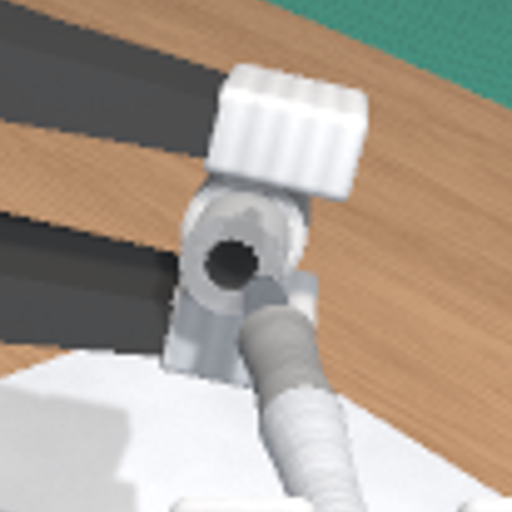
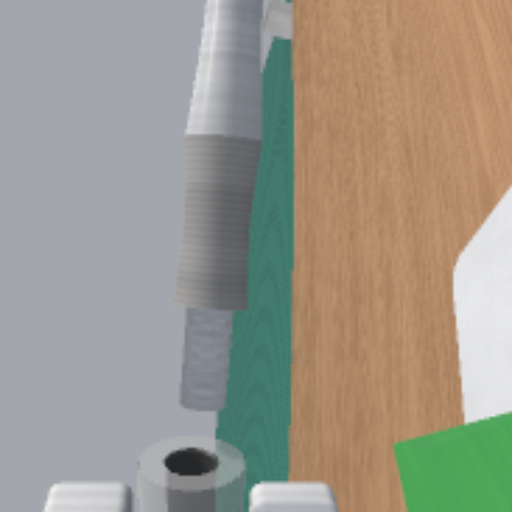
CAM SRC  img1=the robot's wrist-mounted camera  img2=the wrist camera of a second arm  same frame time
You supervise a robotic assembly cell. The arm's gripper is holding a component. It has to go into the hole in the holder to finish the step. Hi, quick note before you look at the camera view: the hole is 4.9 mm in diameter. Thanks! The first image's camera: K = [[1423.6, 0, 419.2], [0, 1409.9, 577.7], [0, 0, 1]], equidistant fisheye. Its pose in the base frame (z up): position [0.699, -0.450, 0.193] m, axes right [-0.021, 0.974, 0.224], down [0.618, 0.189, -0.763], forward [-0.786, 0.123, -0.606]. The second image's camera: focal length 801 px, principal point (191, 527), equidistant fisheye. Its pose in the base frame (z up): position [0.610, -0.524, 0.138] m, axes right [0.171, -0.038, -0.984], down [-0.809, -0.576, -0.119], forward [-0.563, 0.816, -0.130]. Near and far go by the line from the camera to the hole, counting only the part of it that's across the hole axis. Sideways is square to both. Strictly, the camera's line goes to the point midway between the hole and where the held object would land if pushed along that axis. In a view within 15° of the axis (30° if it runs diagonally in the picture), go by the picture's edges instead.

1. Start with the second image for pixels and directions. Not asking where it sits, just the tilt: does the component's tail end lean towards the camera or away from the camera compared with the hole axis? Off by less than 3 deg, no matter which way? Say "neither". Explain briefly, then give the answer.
If it were straight, the component would be seen about 63° from end-on
It's seen about 77° from end-on
Its tail end leans 77 - 63 = 14° away from the camera, so its leading end points towards the camera
Answer: away

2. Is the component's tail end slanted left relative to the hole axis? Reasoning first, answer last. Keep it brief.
Leading end at (202, 406)
30 mm back along its center line: (227, 99)
If it were straight, that would be at (204, 95)
The difference has a component of 24.7 px right
At about 11.31 px/mm, that's 24.7 / 11.31 = 2.2 mm
Its tail end leans asin(2.2 / 30) = 4° that way, so its leading end points left
Answer: no

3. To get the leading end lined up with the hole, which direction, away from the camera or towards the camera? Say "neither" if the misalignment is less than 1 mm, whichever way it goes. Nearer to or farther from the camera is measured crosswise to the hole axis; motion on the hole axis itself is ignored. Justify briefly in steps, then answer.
The second image: leading end at (202, 406), hole at (191, 461)
The first image: leading end at (262, 295), hole at (231, 265)
Let g be the gap along the axis, d the offset away from the second image's camera, and s the offset to the right in the second image
s ≈ 1.0 mm
In the second image it looks 5.5 mm out along the axis: 0.86 g + 0.51 d = 5.5
In the first image it looks 3.9 mm across the axis (right is positive): 0.99 d + 0.13 s = 3.9
Solving: g = 4.1 mm, d = 3.8 mm
Answer: towards
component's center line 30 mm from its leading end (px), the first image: (310, 449)
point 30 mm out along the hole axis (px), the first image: (192, 367)
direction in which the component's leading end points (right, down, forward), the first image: [-0.22, -0.58, 0.79]
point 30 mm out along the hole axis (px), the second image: (191, 147)
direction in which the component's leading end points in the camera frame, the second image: [-0.07, 0.92, 0.37]
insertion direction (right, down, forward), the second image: [0.00, 0.82, 0.58]
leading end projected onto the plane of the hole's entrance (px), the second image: (201, 442)
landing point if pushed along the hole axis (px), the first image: (266, 283)
